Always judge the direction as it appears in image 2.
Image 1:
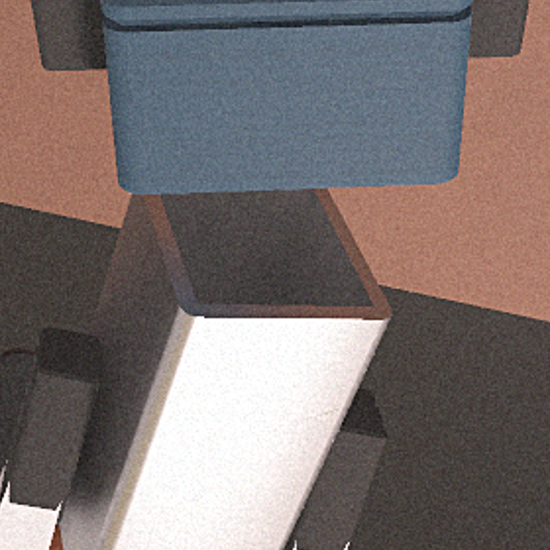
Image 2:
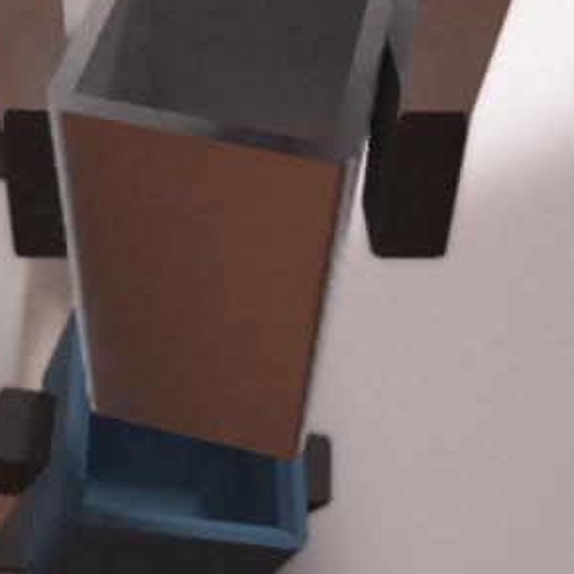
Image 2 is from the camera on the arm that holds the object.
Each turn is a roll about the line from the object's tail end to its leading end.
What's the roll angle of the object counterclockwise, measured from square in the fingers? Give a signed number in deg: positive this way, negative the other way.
-15

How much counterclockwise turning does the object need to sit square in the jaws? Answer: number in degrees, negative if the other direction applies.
15
